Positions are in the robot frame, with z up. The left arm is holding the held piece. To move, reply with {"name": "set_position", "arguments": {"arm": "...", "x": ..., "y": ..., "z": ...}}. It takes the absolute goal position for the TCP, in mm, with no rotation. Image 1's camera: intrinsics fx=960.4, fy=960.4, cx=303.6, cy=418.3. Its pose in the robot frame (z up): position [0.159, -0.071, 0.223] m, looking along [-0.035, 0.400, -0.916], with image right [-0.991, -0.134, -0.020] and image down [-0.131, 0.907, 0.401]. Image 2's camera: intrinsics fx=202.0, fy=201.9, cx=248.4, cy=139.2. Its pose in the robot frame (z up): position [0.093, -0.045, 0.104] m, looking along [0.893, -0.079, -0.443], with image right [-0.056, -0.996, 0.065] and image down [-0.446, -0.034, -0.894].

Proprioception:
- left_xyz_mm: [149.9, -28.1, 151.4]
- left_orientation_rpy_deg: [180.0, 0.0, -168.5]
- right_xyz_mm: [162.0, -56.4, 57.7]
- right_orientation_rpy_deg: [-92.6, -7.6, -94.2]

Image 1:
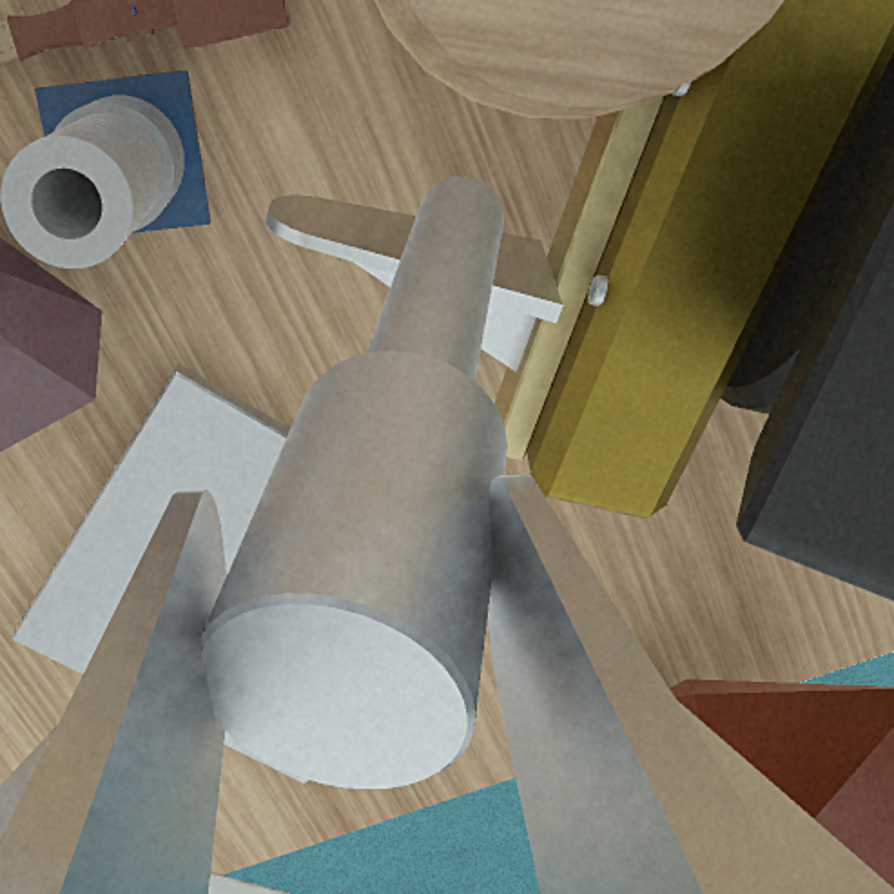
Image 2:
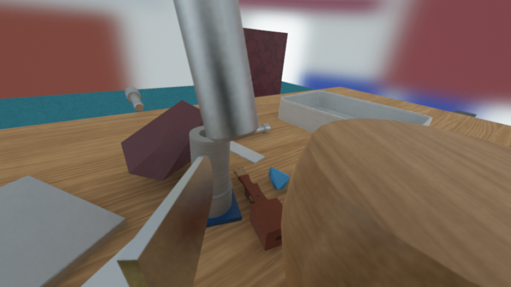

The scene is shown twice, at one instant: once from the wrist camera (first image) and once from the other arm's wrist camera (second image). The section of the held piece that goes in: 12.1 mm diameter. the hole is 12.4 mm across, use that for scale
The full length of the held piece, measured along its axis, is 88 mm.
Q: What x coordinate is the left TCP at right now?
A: 149.9 mm
